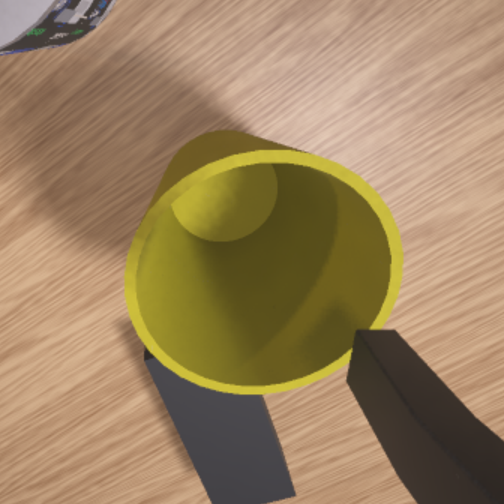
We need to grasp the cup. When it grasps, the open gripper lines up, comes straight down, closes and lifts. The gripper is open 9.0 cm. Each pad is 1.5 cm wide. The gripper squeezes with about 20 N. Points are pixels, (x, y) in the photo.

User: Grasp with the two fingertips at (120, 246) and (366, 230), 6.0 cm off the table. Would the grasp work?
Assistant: Yes
